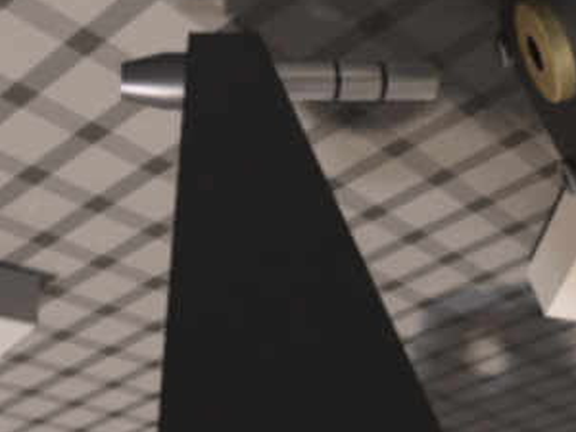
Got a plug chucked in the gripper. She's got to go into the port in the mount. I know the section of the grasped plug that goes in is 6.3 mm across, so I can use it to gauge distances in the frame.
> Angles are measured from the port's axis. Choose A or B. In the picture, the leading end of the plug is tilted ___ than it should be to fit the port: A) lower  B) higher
A

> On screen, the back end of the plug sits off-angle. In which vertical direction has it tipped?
Up

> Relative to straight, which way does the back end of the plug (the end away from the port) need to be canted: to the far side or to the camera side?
Far side

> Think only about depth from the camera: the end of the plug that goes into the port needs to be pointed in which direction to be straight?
Toward the camera

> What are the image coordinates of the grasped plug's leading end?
(436, 80)

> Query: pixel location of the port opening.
(535, 52)

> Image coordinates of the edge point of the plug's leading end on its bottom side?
(437, 93)

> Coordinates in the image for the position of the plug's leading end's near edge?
(441, 79)

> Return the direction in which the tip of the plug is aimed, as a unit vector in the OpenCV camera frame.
[1.00, 0.00, 0.00]

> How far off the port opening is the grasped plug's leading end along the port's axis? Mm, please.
15.9 mm

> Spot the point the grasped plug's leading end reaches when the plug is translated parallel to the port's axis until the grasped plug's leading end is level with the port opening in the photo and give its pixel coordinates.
(535, 52)

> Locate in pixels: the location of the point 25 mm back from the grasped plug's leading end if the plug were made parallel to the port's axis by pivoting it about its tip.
(289, 121)
